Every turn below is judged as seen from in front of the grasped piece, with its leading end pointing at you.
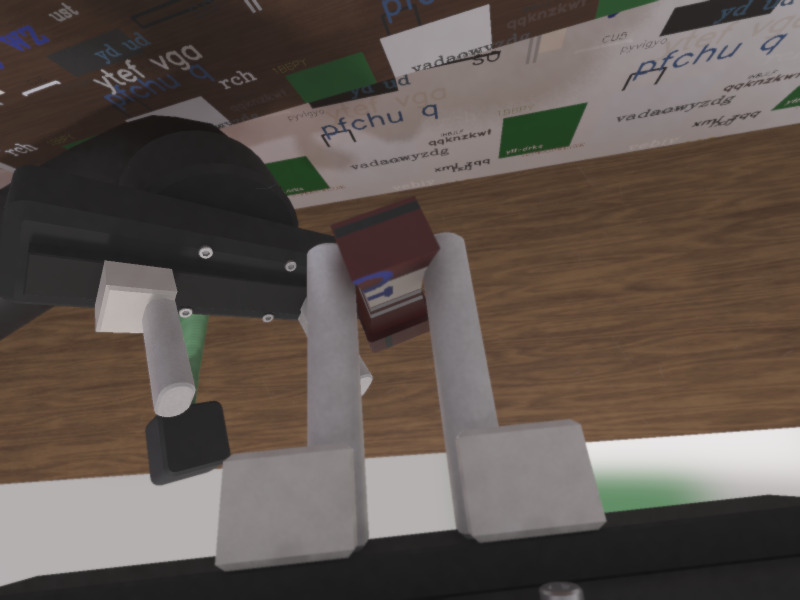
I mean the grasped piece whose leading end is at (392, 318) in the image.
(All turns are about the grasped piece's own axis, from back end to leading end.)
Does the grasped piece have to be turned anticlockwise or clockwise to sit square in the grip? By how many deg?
16.6° anticlockwise

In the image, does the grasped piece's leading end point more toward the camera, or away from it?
Away

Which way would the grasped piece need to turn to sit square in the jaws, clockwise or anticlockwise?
Anticlockwise
